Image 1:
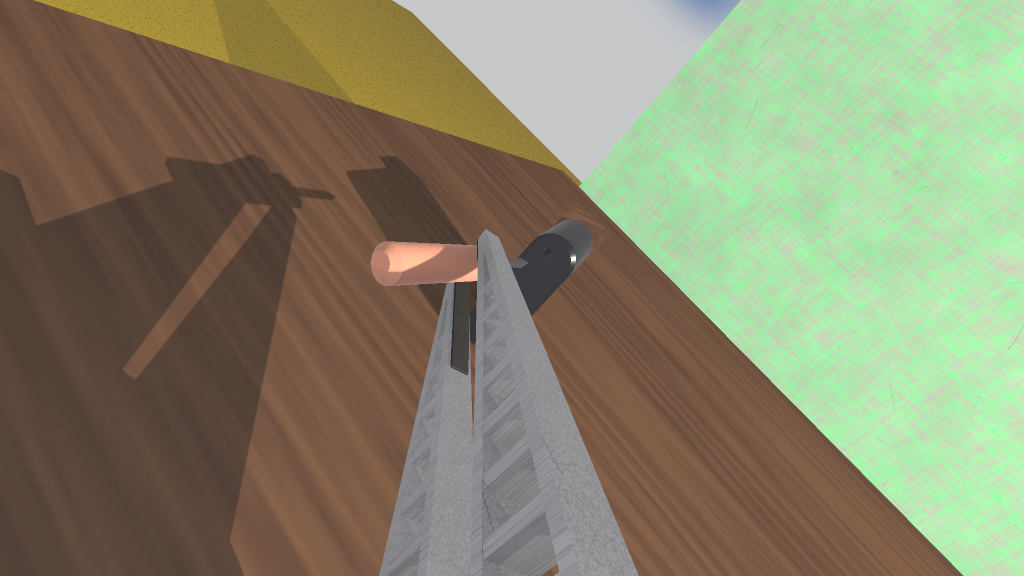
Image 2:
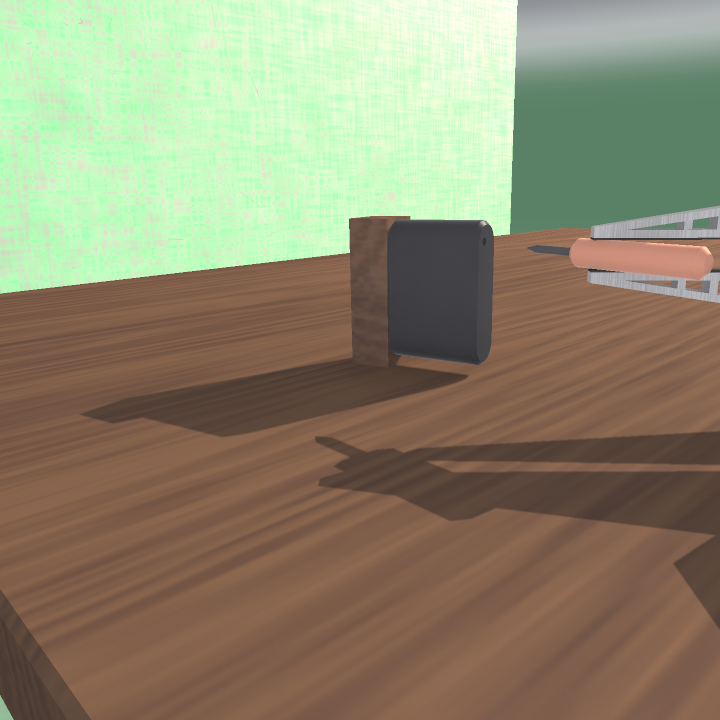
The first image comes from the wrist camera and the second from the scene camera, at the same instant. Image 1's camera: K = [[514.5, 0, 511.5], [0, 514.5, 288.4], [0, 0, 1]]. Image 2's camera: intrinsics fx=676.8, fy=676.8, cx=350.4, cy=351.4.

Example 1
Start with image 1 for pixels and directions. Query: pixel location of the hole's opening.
(547, 252)
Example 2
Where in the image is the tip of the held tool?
(527, 262)
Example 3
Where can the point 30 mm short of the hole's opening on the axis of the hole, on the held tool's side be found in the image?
(522, 271)
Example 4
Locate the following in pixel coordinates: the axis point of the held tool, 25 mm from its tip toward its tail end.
(482, 263)
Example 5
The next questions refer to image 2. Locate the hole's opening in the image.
(484, 241)
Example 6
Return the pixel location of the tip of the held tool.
(527, 247)
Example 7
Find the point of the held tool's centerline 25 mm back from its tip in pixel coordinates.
(588, 253)
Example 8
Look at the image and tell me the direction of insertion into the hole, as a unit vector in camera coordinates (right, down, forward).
[-0.84, -0.11, 0.54]
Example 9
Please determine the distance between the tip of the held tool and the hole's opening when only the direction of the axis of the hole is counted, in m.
0.0172 m
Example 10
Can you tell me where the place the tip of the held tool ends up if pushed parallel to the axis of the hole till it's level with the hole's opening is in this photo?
(482, 246)
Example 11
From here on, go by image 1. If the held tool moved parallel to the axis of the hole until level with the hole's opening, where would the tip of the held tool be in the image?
(540, 252)
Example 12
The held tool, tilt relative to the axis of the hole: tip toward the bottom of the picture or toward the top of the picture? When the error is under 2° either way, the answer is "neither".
down
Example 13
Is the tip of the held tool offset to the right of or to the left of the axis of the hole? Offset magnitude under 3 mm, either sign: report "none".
none
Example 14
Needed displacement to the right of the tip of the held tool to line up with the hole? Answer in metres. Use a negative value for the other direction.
0.0023
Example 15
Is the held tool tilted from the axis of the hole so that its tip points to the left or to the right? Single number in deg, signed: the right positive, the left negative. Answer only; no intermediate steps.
14
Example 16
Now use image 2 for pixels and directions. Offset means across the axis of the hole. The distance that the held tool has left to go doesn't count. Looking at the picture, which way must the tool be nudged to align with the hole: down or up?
Up
